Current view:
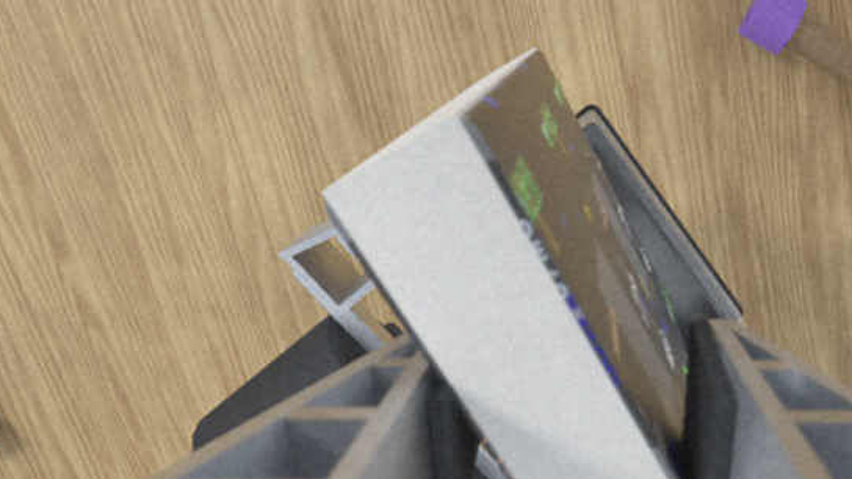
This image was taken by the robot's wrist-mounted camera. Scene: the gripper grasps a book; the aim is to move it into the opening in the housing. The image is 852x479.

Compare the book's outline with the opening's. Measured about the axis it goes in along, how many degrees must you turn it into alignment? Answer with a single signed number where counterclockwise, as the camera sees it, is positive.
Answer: +9 degrees

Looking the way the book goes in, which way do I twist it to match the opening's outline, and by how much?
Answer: Counterclockwise, 9°

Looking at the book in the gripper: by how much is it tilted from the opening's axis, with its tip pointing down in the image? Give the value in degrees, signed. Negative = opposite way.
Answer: 0

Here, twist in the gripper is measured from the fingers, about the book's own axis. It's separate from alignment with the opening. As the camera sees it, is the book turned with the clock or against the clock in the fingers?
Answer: against

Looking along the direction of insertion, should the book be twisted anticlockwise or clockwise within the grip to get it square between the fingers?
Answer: clockwise

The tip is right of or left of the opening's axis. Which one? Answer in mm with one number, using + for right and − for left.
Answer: -18.0

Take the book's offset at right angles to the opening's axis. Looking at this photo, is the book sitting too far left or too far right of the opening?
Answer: It's sitting too far left.

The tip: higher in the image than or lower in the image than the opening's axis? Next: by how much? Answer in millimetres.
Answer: Higher, 23.1 mm

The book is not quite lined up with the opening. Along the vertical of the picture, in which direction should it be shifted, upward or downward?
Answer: Downward
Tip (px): (582, 200)
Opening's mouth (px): (644, 267)
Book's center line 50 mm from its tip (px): (581, 256)
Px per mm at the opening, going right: 3.5
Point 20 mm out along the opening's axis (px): (650, 289)
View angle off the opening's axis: 17 degrees
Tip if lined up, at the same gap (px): (649, 288)
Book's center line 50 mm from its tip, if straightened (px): (582, 256)
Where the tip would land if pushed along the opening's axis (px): (582, 185)
